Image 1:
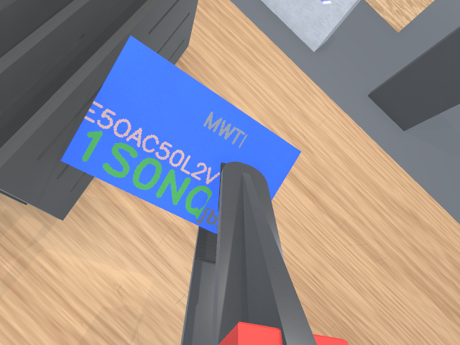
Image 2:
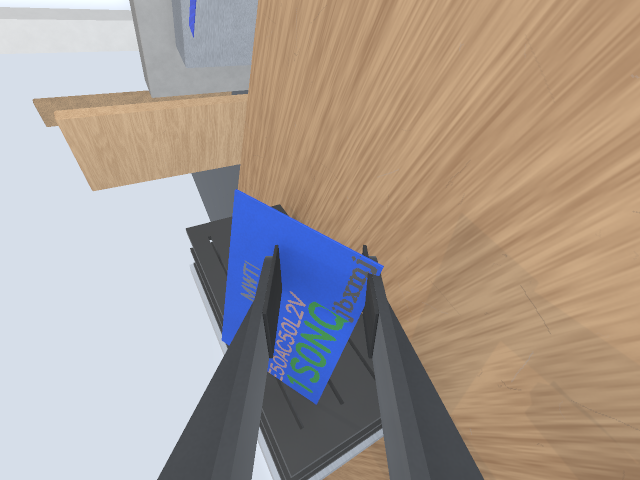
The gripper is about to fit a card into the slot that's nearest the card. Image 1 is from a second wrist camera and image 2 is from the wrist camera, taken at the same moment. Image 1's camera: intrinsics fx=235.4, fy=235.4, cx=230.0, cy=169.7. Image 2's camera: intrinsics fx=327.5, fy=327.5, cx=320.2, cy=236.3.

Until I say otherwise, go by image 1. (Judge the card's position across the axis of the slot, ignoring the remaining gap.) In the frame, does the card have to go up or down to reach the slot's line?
It has to go down in the frame.
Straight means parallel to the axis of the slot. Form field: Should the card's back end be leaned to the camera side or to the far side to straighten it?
The back end should be leaned 8.1° to the camera side.
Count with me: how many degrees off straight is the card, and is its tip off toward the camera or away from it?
8.1 degrees, toward the camera.
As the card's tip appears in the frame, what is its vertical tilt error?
Tip tilted up
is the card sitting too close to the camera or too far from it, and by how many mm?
too close to the camera, 2.5 mm
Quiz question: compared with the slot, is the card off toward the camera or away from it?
Toward it
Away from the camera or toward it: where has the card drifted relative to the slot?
Toward it
